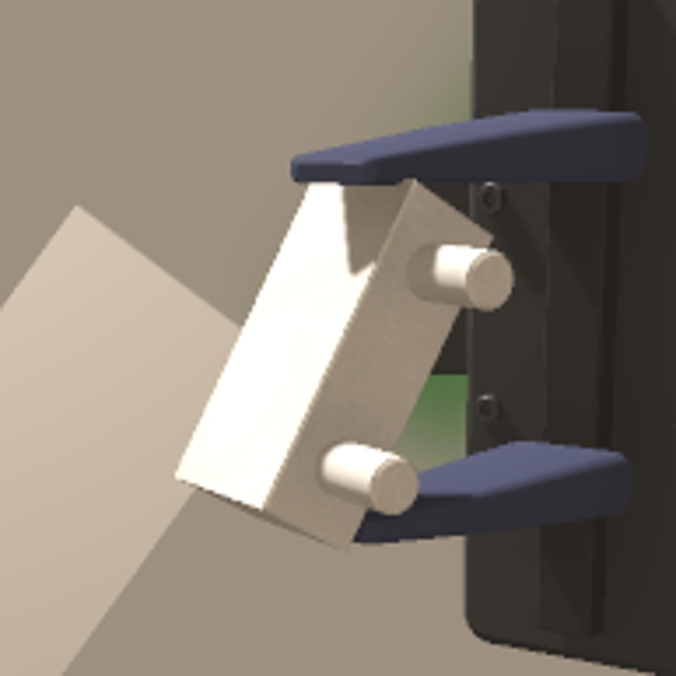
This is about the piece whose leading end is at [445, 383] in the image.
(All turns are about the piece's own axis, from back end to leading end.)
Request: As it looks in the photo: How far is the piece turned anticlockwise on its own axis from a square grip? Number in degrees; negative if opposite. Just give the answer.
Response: -30

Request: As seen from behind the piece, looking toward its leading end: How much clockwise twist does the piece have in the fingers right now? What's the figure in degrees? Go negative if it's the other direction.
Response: -30

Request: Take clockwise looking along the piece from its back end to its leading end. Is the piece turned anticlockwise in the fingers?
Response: yes
